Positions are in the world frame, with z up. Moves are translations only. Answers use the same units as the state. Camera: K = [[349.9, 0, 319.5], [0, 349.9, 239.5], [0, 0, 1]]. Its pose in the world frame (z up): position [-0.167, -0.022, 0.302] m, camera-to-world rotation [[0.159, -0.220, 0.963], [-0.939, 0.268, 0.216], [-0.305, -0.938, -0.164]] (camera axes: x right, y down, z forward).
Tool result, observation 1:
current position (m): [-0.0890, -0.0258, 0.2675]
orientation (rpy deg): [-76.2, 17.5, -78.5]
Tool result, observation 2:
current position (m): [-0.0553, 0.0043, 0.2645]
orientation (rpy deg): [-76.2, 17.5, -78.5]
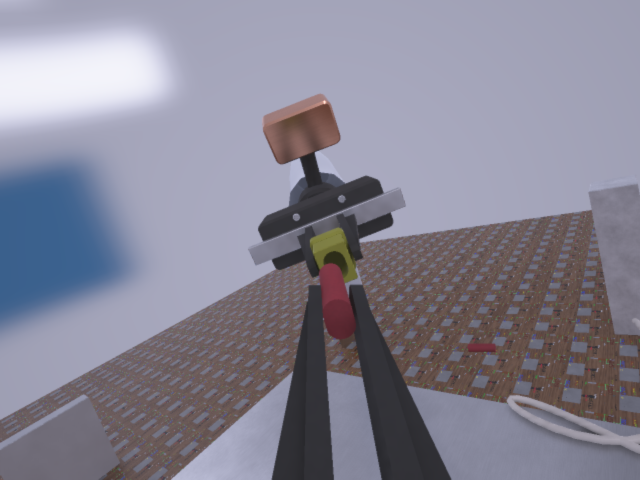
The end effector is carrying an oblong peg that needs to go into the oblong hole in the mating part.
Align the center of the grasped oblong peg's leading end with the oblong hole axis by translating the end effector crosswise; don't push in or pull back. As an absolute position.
[-0.0546, 0.0018, 0.2613]
